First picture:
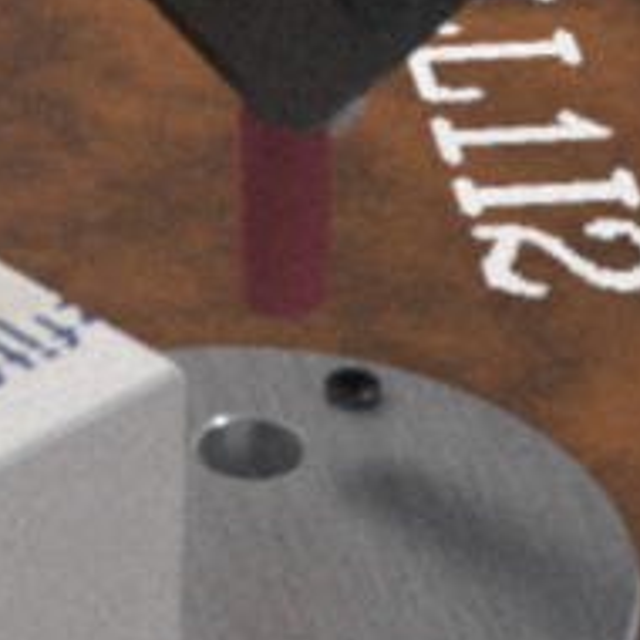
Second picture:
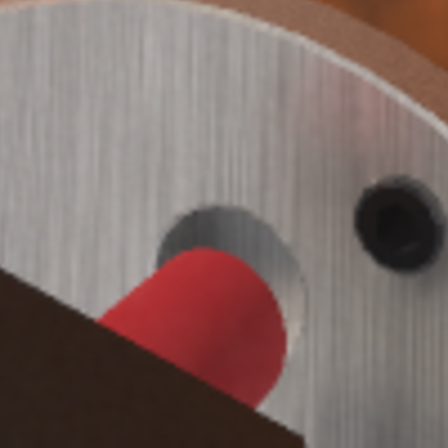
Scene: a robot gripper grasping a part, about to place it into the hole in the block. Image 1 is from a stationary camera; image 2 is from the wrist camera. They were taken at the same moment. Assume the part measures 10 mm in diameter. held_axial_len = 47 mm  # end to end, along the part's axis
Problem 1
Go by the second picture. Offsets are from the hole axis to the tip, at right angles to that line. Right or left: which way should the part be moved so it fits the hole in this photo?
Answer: left
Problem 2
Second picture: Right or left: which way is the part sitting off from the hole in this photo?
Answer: right
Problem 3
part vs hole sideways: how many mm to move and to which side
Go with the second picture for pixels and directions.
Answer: 4 mm, left
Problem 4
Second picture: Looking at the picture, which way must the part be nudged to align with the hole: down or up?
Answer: Down
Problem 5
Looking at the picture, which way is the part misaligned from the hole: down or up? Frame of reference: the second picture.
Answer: Up
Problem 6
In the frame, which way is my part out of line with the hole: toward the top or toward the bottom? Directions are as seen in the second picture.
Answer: top
